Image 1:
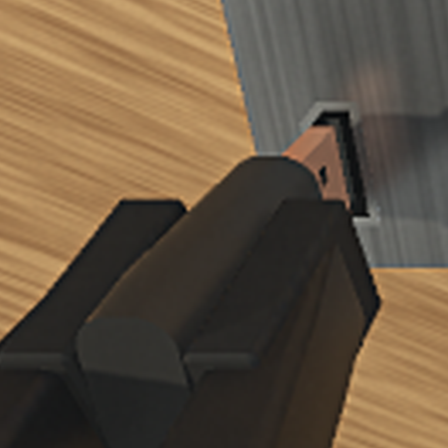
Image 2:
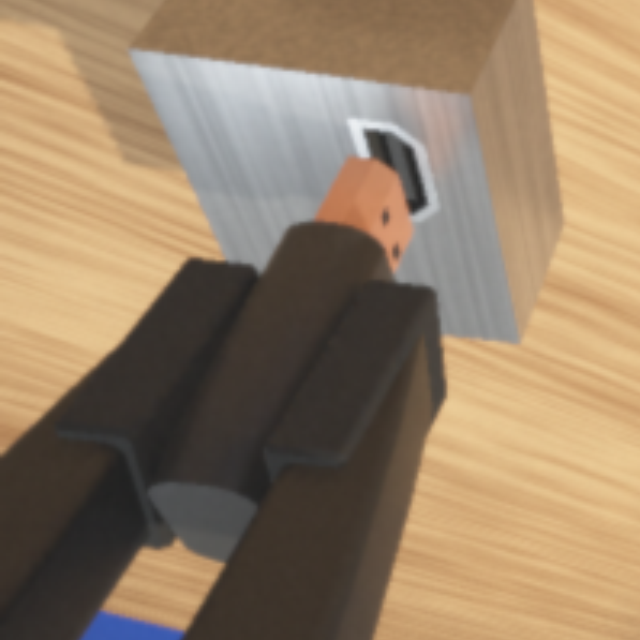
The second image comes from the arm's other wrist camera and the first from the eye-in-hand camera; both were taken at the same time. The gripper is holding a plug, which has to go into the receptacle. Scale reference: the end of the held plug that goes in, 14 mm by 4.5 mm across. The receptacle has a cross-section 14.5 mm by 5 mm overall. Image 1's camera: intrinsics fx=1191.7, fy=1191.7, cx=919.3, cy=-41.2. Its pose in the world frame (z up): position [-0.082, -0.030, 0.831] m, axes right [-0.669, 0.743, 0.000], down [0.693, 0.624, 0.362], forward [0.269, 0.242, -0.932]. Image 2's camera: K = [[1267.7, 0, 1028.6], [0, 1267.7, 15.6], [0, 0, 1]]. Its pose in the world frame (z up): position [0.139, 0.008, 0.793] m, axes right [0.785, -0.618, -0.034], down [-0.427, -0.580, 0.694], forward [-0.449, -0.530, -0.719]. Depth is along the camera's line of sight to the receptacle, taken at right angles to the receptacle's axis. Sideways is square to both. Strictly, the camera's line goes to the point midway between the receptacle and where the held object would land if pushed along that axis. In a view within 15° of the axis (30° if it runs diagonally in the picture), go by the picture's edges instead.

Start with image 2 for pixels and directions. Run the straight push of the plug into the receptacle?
Yes. It's lined up and straight, so guide it straight in.
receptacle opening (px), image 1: (338, 164)
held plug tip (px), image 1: (326, 179)
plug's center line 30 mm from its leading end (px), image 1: (173, 355)
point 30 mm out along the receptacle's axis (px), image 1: (193, 331)
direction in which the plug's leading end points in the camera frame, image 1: [0.00, -0.36, 0.93]
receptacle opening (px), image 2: (398, 173)
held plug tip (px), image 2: (384, 198)
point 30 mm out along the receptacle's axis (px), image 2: (266, 435)
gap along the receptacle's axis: 3.4 mm
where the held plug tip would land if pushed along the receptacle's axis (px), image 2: (397, 173)
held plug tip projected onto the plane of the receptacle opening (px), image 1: (339, 164)
